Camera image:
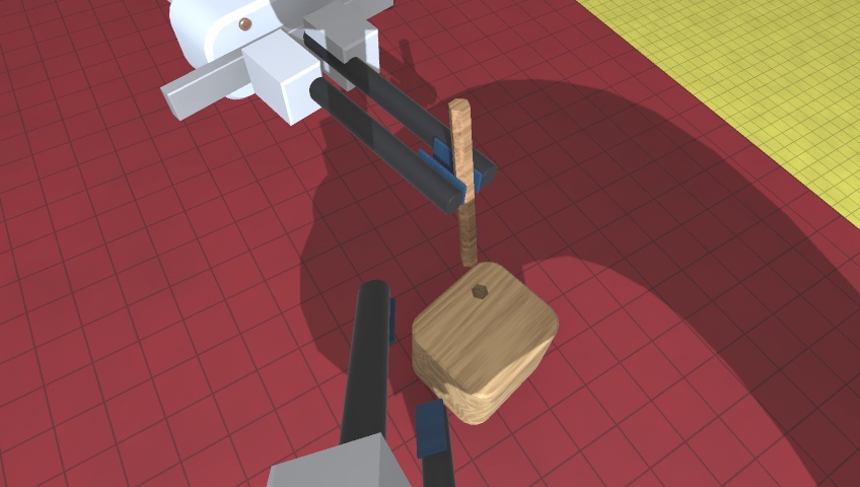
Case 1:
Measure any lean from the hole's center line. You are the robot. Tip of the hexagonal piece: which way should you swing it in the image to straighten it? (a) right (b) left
b

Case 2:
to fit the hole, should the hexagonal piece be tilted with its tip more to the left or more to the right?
left

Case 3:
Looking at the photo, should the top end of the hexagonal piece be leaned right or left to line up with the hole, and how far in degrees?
Right, 8°

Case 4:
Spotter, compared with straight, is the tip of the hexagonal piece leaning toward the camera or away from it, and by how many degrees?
Toward the camera, 6°

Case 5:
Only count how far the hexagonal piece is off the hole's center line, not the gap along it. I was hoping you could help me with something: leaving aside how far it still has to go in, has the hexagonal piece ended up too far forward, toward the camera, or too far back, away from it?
back

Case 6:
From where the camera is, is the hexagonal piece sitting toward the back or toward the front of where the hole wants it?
back

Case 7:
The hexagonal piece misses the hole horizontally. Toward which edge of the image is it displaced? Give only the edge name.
left
